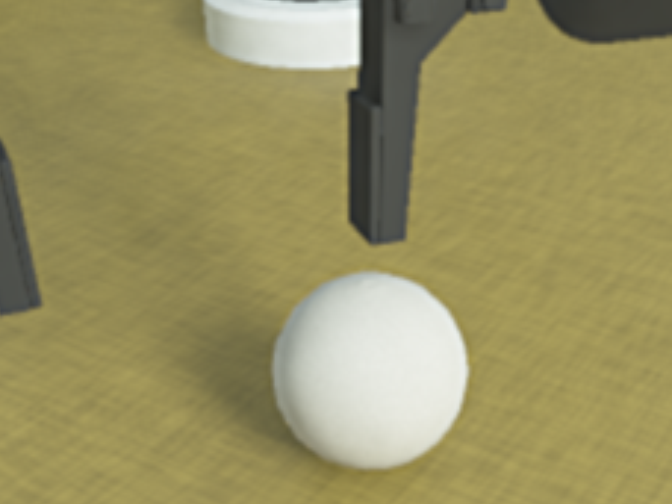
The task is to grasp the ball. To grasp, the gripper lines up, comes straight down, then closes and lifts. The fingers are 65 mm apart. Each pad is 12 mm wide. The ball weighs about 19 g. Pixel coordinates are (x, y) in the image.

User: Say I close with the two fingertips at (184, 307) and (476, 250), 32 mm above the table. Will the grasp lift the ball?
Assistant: No
